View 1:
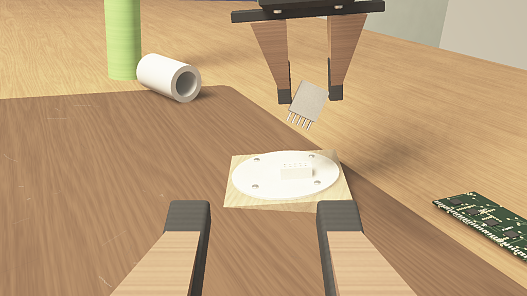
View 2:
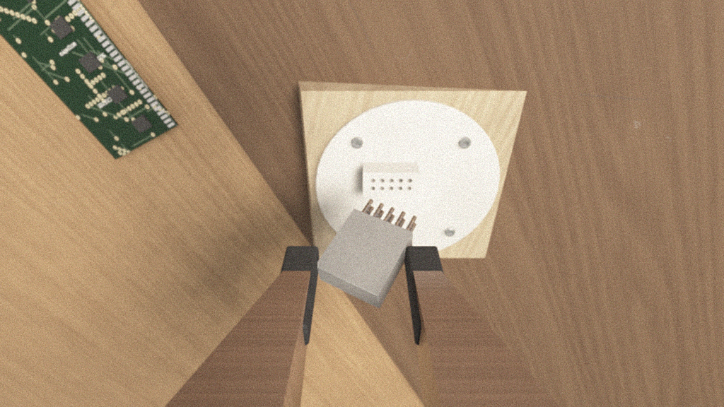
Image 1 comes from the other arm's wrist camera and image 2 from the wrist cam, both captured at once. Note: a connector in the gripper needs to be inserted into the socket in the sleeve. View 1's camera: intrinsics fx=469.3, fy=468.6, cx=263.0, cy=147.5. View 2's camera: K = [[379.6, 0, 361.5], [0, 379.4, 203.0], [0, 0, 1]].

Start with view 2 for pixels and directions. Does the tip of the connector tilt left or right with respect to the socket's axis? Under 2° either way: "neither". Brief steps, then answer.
Tip at (392, 211)
20 mm back along its center line: (360, 266)
If it were straight, that would be at (398, 258)
The difference has a component of 39.7 px left
At about 3.84 px/mm, that's 39.7 / 3.84 = 10.3 mm
Its tail end leans asin(10.3 / 20) = 31° that way, so its tip points right
Answer: right

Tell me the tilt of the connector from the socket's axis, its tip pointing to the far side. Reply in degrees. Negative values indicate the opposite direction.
-15

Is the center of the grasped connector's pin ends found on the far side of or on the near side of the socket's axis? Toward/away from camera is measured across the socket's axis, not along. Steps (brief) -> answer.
View 2: tip at (392, 211), socket at (391, 184)
View 1: tip at (297, 125), socket at (295, 164)
Let g be the gap along the axis, d the offset away from view 2's camera, and s the offset to the right in view 2
s ≈ -0.4 mm
In view 2 it looks 8.0 mm out along the axis: 0.53 g + 0.85 d = 8.0
In view 1 it looks 24.8 mm out along the axis: 0.91 g + 0.41 d - 0.07 s = 24.8
Solving: g = 32.0 mm, d = -10.5 mm
Answer: near side
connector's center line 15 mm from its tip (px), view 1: (307, 103)
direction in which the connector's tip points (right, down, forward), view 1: [-0.42, 0.91, 0.06]
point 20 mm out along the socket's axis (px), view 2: (394, 216)
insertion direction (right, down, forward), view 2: [0.00, -0.57, 0.82]
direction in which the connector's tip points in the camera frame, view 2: [0.48, -0.72, 0.51]
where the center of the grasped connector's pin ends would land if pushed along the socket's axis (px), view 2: (386, 159)
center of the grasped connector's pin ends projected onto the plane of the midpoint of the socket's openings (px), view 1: (299, 171)

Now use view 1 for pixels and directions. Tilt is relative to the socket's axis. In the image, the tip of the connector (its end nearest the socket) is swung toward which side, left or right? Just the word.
left
